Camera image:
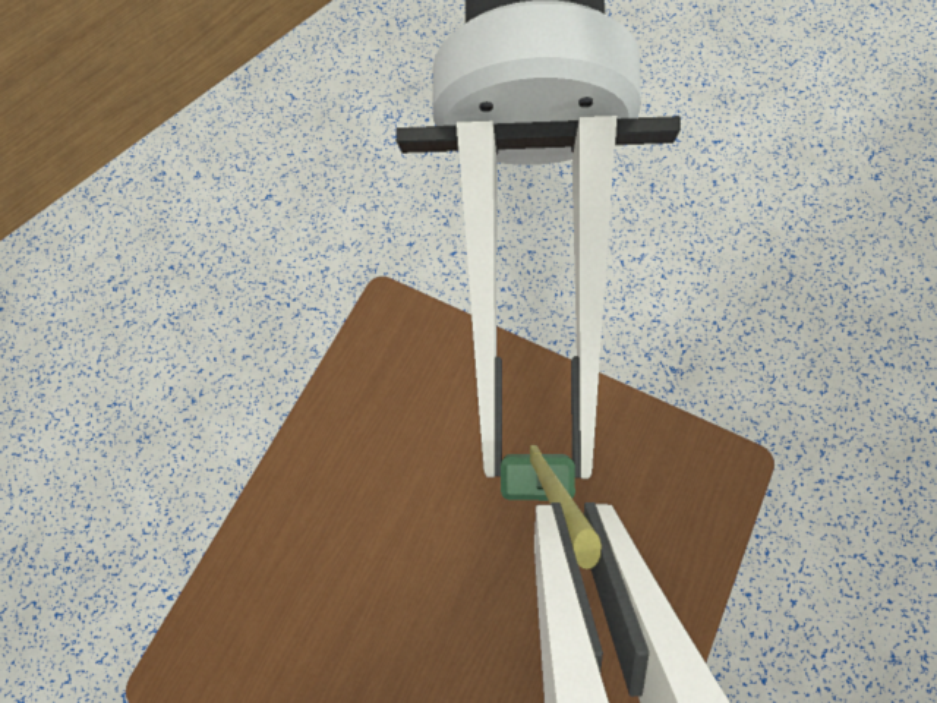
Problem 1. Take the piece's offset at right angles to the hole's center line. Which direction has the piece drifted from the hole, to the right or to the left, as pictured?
It has drifted to the left.
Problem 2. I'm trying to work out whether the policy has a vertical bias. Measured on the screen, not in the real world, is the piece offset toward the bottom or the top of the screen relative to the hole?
Top
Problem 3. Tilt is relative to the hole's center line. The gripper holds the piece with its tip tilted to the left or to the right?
The tip is tilted to the left.
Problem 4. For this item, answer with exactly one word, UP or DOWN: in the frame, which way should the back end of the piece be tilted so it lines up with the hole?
UP
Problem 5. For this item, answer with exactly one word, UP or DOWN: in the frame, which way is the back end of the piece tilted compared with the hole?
DOWN
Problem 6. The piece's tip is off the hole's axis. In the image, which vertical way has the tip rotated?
Up
